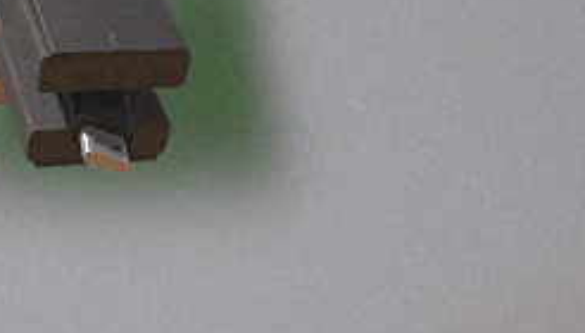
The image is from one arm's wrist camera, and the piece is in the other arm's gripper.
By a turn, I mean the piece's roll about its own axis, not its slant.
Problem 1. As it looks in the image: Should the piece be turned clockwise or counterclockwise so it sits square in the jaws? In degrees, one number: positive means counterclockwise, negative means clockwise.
18

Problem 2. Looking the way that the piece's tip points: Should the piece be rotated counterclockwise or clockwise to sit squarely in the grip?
Clockwise

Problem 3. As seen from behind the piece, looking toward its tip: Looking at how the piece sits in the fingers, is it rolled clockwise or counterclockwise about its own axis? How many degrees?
18° counterclockwise
